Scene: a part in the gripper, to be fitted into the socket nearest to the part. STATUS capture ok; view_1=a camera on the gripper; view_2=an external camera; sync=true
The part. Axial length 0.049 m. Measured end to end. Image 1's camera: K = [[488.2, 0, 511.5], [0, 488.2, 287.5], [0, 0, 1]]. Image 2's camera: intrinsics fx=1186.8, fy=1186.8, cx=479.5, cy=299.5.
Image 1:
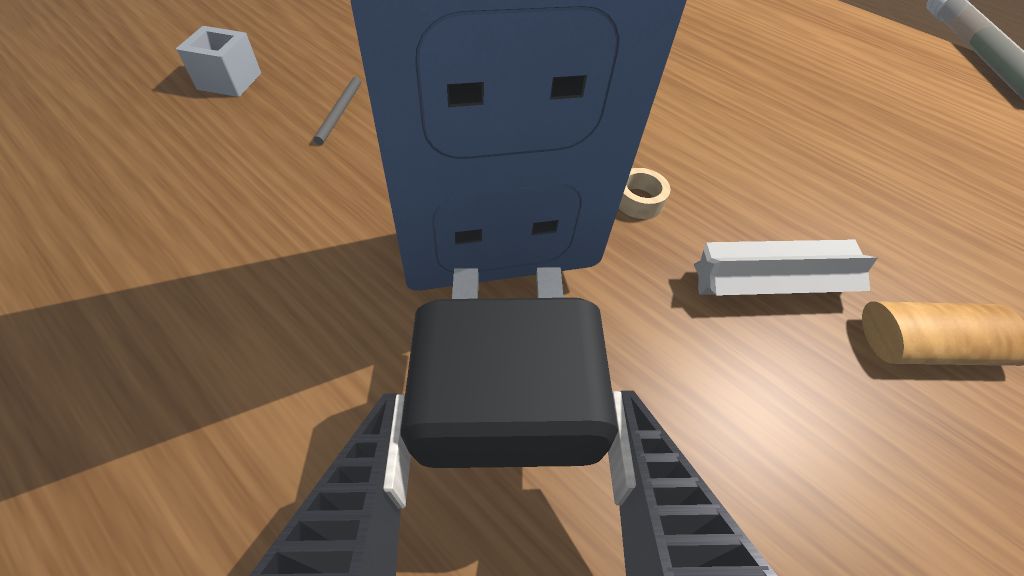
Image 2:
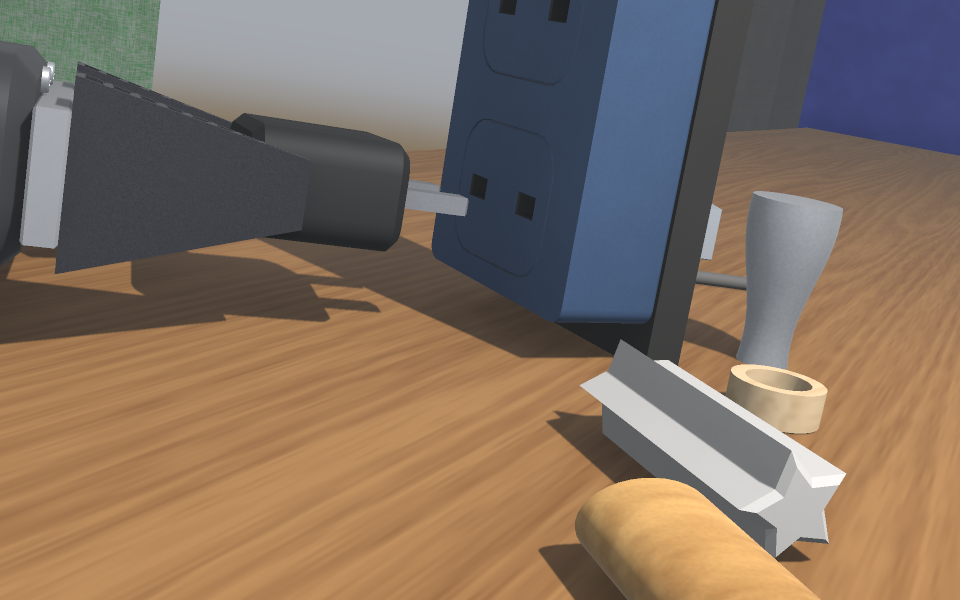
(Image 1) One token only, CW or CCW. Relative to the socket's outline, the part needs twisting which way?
CW
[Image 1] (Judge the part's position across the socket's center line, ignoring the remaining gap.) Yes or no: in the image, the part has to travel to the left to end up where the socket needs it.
No
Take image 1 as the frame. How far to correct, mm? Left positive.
-2.8 mm
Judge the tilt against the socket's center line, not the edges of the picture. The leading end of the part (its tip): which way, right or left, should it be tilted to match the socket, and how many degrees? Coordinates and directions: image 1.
Left, 11°
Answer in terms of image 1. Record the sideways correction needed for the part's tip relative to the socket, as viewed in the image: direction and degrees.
Left, 11°
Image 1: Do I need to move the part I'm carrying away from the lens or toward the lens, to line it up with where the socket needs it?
I need to move it toward the lens.
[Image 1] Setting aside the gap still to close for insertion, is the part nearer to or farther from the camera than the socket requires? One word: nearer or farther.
farther
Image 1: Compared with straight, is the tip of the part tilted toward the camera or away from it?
The tip is tilted 4° away from the camera.
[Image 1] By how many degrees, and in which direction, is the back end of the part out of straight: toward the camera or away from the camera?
4°, toward the camera
